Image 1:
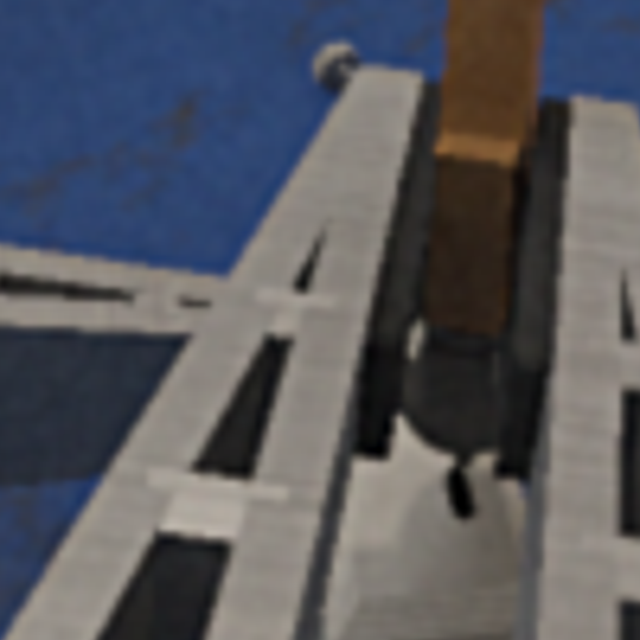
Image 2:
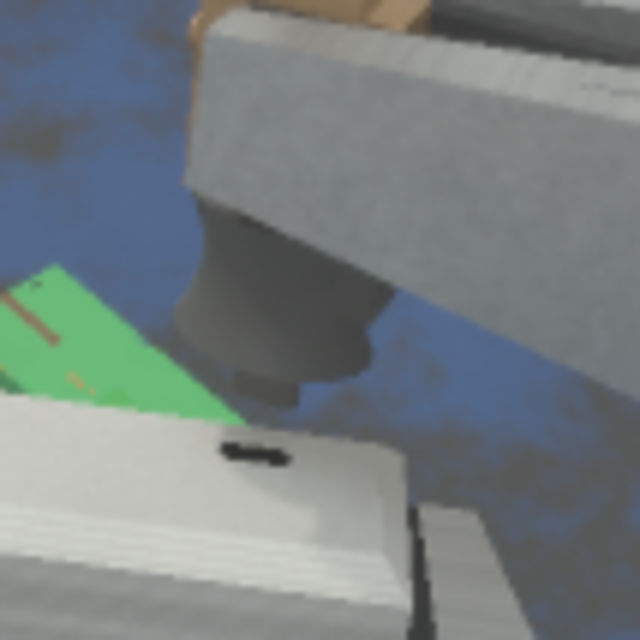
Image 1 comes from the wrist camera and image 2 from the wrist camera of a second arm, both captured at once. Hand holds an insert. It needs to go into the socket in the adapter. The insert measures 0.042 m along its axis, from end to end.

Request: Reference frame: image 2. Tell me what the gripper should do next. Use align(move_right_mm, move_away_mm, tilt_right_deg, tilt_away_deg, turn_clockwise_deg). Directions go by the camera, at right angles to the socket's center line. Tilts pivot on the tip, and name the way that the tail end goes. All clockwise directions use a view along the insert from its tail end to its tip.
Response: align(0.0, 0.0, 2, 2, -22)

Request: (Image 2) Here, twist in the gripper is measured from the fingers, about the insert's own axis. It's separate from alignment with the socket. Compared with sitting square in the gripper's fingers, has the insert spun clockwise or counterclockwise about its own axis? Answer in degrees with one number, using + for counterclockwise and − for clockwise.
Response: -5
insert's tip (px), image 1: (465, 444)
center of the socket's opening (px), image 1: (459, 493)
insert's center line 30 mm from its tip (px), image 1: (493, 67)
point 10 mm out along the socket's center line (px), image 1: (473, 381)
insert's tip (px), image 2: (264, 396)
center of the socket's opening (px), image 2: (255, 454)
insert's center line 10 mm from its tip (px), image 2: (282, 258)
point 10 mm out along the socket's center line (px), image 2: (277, 320)
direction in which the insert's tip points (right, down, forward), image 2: [-0.09, 0.87, 0.49]
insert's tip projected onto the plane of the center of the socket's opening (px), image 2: (254, 454)
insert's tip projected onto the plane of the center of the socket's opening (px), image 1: (459, 493)

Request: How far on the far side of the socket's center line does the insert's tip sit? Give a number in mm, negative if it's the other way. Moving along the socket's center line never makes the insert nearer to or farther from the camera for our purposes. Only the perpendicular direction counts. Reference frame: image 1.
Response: 0.0

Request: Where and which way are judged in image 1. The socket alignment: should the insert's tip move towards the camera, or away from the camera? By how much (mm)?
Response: 0.0 mm
